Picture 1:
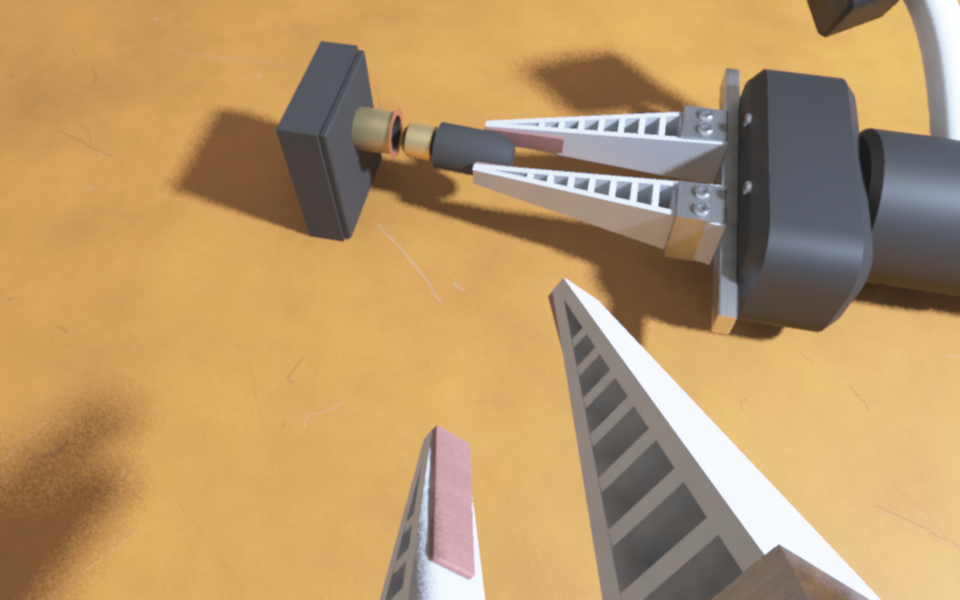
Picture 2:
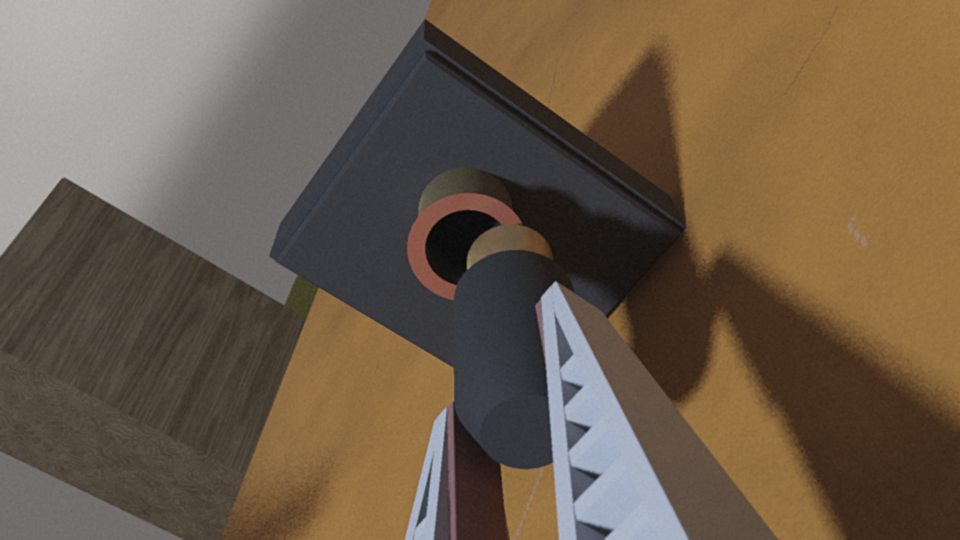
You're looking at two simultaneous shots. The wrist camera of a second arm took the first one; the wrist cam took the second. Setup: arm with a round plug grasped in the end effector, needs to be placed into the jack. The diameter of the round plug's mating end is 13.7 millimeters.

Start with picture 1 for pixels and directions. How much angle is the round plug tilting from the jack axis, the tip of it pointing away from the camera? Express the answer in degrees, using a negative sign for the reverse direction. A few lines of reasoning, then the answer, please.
If it were straight, the round plug would be seen about 76° from end-on
It's seen about 75° from end-on
Its back end leans 76 - 75 = 1° toward the camera, so its tip points away from the camera
Answer: +1
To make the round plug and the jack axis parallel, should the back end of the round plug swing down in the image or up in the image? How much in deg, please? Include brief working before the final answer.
Tip at [405, 138]
30 mm back along its center line: [478, 152]
If it were straight, that would be at [478, 148]
The difference has a component of 4.3 px down in the image
At about 2.6 px/mm, that's 4.3 / 2.6 = 1.7 mm
Its back end leans asin(1.7 / 30) = 3° that way, so its tip points up in the image
Answer: Up, 3°
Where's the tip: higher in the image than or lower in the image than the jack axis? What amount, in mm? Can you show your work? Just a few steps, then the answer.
Tip at [405, 138], jack at [396, 133]
Gap along the axis ≈ 2.0 mm
Pushed straight in, it lands at [400, 137]
Its miss has a component of 3.6 px down in the image
Scale that way ≈ 2.6 px/mm
Offset = 3.6 / 2.6 = 1.4 mm
Answer: Lower, 1.4 mm
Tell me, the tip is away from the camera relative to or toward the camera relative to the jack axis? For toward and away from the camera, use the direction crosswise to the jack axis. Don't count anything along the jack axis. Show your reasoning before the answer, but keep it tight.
Picture 1: tip at [405, 138], jack at [396, 133]
Picture 2: tip at [509, 255], jack at [467, 248]
Let g be the gap along the axis, d the offset away from picture 1's camera, and s the offset downward in picture 1
s ≈ 1.4 mm
In picture 1 it looks 3.7 mm out along the axis: 0.97 g + 0.26 d = 3.7
In picture 2 it looks 6.6 mm across the axis (right is positive): 1.0 d + 0.1 s = 6.6
Solving: g = 2.1 mm, d = 6.5 mm
Answer: Away
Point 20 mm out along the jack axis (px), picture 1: [446, 140]
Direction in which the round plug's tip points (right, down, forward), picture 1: [-0.97, -0.22, 0.13]
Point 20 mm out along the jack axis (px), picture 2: [471, 309]
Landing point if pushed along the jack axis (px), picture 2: [508, 250]
